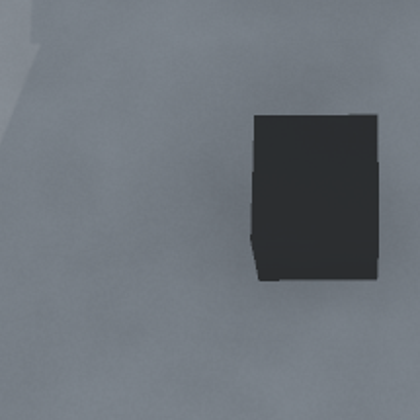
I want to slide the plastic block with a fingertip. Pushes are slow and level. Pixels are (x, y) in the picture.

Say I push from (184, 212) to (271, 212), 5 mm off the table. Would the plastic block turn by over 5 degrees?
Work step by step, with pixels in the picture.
In the picture, it goes mostly right.
The center of mass is at (317, 199). Projected to the push's height, it's at (317, 212).
The push's line passes through the center of mass.
Pushing right, through the center of mass, slides it with almost no turn.
Answer: No.
